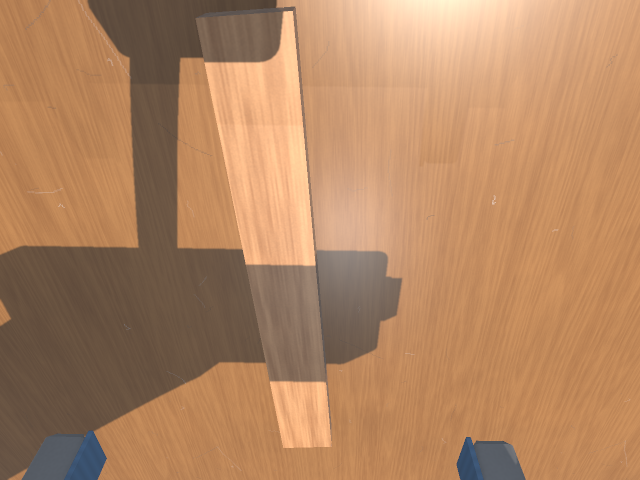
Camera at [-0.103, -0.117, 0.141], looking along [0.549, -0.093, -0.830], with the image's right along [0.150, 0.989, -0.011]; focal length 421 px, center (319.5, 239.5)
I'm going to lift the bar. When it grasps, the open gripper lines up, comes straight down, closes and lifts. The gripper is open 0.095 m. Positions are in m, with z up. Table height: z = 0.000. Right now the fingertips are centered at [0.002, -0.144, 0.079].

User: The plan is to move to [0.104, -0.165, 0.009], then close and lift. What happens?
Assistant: It's held firmly, and lifts cleanly.

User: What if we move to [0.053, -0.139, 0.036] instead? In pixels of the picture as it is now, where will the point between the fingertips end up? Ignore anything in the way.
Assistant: [326, 414]

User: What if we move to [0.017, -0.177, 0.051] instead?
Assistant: [202, 399]

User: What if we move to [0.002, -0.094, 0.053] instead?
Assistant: [446, 352]
